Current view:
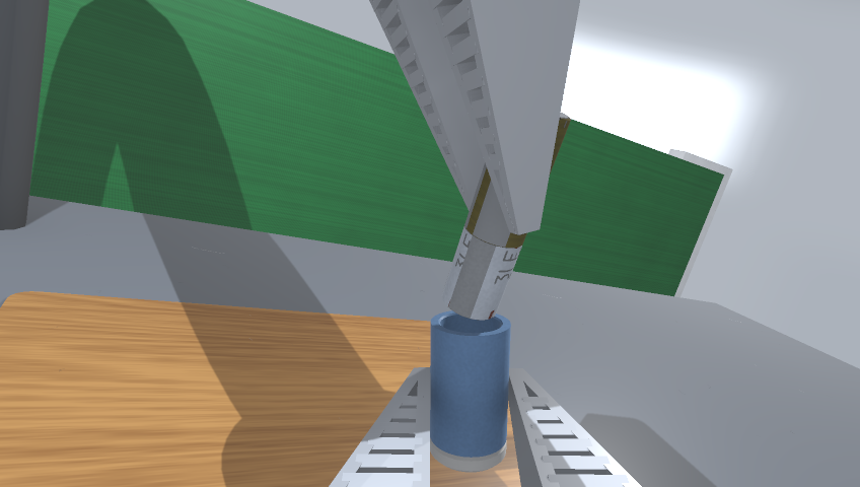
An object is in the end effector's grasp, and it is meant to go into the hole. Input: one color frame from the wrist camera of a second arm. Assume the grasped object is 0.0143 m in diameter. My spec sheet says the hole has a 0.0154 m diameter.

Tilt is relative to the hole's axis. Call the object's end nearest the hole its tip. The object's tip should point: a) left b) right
b
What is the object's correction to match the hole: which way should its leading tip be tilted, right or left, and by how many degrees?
Right, 16 degrees
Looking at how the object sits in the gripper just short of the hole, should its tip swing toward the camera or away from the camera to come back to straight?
Its tip should swing 14° toward the camera.
